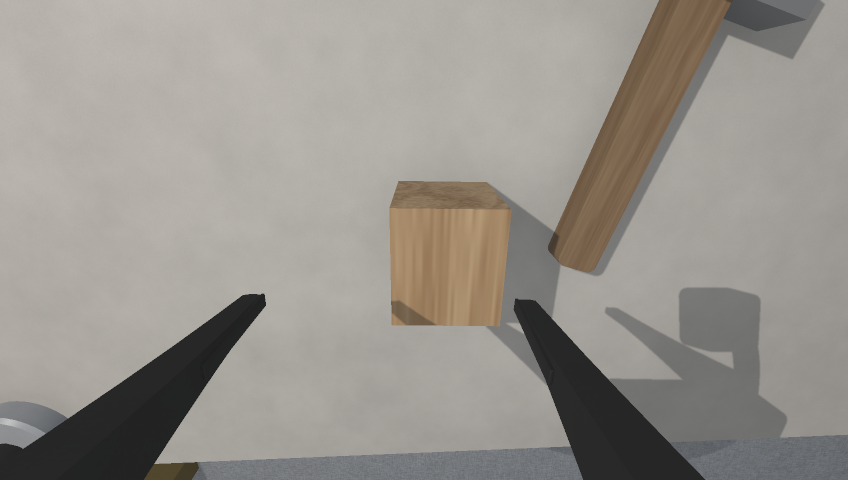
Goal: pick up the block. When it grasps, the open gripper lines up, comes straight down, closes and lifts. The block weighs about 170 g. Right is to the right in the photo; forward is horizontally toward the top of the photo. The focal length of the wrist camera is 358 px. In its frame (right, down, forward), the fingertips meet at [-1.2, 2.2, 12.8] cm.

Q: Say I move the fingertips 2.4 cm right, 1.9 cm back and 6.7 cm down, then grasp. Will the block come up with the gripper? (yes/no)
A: yes

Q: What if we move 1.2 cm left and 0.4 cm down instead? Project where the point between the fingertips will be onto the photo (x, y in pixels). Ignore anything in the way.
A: [359, 295]

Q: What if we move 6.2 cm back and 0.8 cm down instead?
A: [396, 415]

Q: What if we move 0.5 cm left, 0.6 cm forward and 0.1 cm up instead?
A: [374, 288]
